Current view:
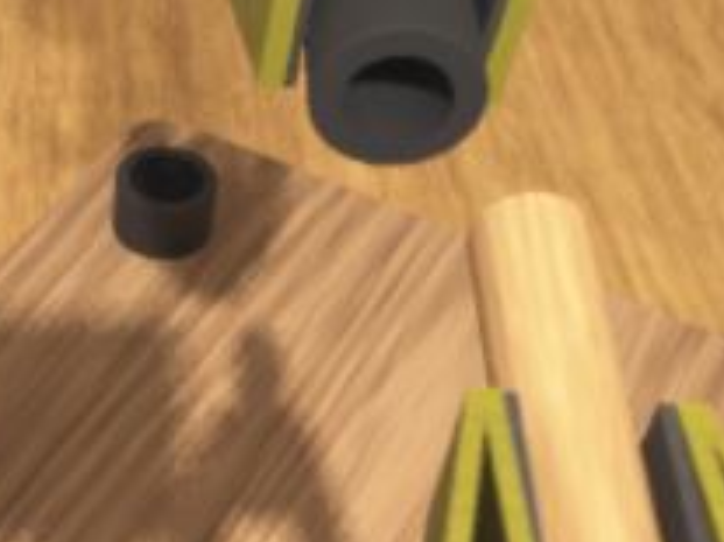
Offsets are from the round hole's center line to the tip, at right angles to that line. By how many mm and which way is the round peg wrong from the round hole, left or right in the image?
10.0 mm right

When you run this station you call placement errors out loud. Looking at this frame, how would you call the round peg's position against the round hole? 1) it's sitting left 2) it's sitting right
2

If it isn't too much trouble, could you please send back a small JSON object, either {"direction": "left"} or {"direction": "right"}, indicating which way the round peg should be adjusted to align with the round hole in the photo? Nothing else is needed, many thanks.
{"direction": "left"}

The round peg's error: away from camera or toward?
Away from the camera.

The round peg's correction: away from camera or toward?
Toward the camera.
